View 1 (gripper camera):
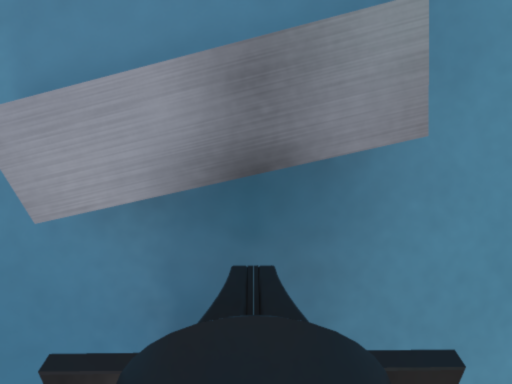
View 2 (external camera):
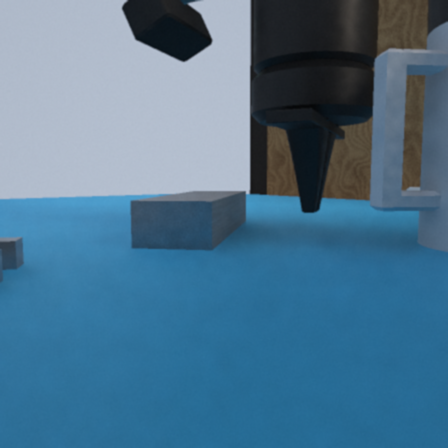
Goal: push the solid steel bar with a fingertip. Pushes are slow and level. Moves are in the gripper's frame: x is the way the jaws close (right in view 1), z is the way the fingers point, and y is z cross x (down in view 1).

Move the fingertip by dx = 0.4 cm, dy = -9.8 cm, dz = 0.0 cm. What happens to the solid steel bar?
It slides, and turns counterclockwise by about 40° (seen from above).

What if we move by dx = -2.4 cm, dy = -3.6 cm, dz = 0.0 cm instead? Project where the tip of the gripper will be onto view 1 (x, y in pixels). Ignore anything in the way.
(188, 193)
